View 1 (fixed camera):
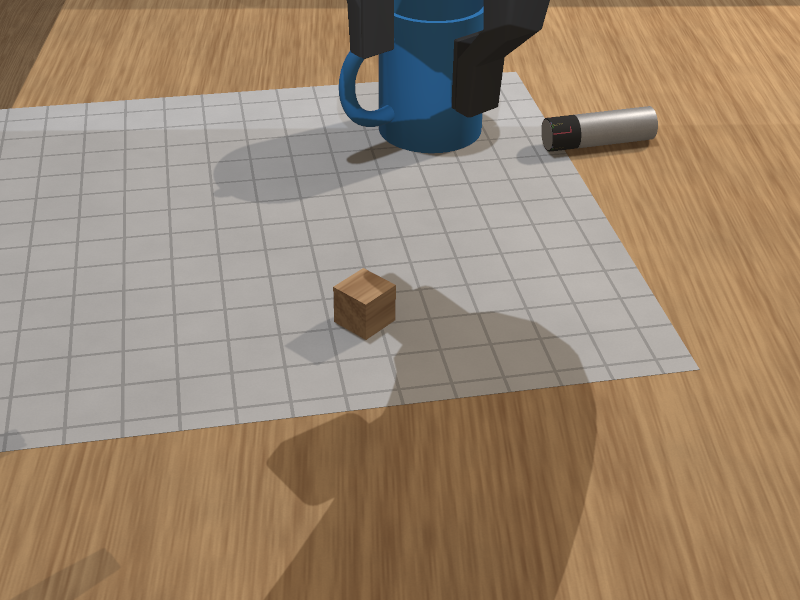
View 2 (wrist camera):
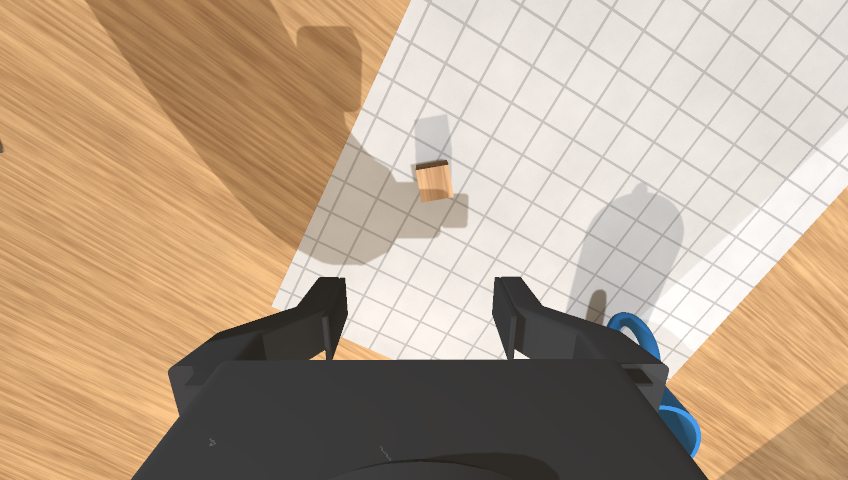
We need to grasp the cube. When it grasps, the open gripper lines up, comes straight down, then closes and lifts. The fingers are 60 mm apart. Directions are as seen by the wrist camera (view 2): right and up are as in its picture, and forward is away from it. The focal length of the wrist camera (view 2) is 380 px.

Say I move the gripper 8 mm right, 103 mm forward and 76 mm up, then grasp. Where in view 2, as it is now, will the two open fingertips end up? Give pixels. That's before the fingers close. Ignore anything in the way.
[388, 162] and [476, 162]

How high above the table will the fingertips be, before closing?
6 mm

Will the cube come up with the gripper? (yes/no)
yes

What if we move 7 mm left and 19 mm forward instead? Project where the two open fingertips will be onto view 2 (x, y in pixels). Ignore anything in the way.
[340, 289] and [470, 289]

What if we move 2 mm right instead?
[352, 296] and [499, 295]

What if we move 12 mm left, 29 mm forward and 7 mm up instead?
[333, 272] and [456, 272]

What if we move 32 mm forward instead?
[359, 286] and [481, 286]
